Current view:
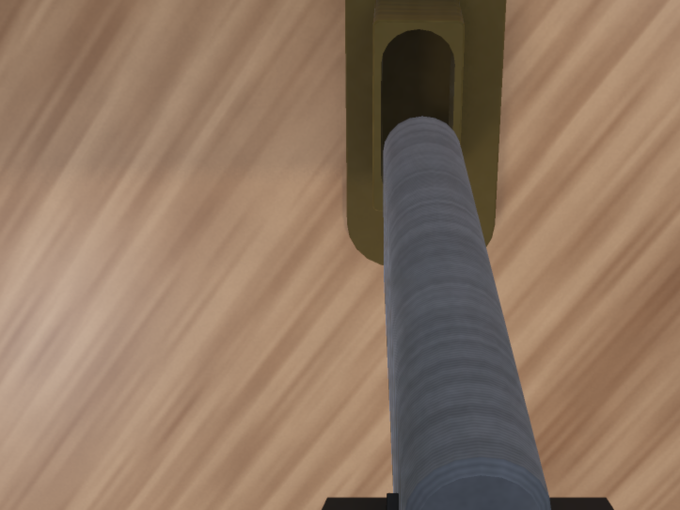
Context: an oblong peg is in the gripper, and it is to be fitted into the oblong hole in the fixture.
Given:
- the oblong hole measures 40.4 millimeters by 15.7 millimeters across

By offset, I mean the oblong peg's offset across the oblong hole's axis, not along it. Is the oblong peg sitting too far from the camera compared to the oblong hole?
Yes

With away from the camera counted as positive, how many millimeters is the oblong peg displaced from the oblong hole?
2 mm

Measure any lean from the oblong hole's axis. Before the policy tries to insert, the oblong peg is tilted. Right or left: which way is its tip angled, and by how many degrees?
Left, 2 degrees
